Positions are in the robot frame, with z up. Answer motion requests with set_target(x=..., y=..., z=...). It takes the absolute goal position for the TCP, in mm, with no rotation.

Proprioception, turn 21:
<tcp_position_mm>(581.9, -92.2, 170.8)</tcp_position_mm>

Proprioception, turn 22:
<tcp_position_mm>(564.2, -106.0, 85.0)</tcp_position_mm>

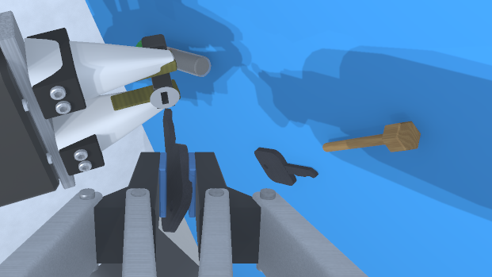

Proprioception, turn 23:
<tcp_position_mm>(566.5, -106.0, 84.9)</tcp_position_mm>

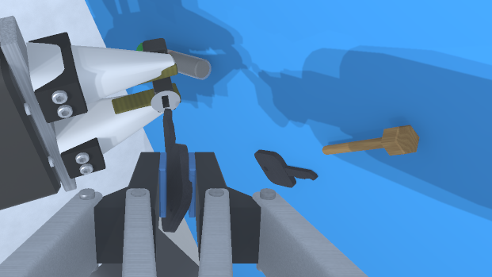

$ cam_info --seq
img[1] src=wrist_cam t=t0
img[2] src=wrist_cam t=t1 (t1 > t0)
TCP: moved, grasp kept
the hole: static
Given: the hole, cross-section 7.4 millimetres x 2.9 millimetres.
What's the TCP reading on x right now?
566.5 mm

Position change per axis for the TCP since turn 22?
(2.3, 0.0, -0.1)
